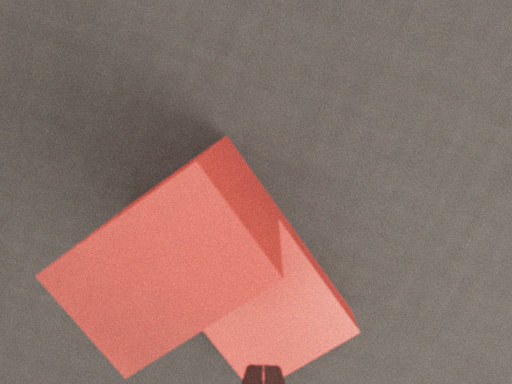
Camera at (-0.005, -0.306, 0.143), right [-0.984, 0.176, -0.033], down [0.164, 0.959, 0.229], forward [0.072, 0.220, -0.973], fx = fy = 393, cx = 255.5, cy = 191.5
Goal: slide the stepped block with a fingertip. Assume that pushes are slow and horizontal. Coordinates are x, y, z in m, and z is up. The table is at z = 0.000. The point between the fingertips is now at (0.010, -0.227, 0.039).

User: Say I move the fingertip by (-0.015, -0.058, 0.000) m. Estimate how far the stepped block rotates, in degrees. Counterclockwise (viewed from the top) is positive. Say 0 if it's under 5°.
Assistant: 25
